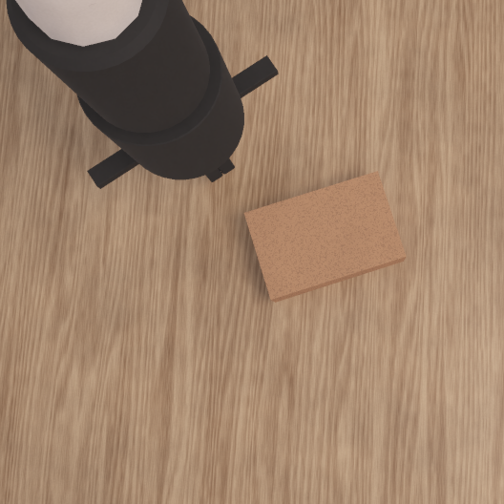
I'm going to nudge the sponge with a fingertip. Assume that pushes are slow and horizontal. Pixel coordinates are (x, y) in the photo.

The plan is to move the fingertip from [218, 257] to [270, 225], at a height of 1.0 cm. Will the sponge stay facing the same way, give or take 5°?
No.
